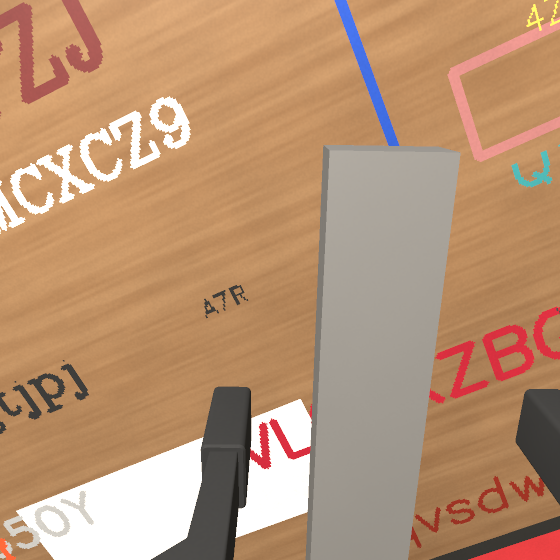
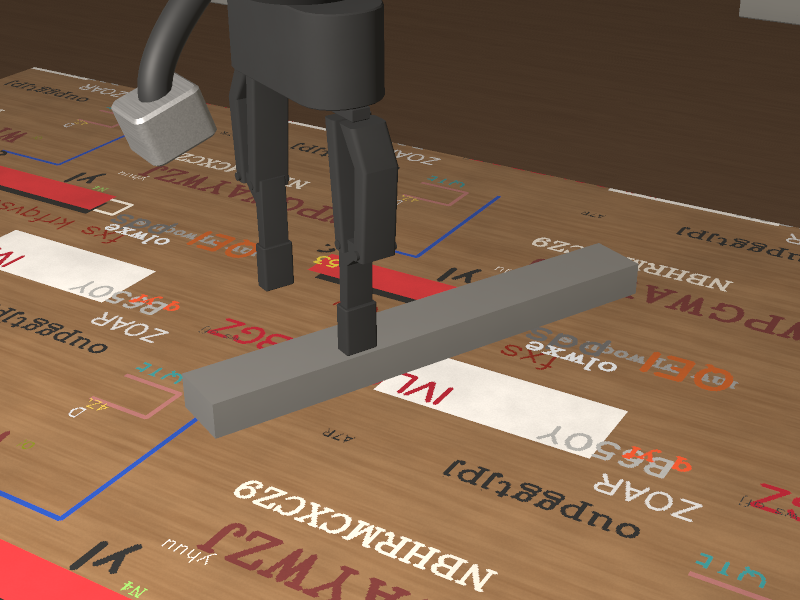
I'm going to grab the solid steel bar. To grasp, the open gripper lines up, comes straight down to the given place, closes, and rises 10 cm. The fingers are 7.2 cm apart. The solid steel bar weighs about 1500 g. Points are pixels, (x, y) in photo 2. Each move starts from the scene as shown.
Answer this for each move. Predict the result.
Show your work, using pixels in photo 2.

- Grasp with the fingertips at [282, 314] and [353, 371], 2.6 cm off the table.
Way in: clear.
Between the pads: nothing. They close 0.6 cm short of it.
Answer: The fingers miss it, and close on air.

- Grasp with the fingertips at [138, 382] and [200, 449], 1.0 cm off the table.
Way in: clear.
Between the pads: nothing. They close 0.8 cm to the side of it.
Answer: The fingers miss it, and close on air.
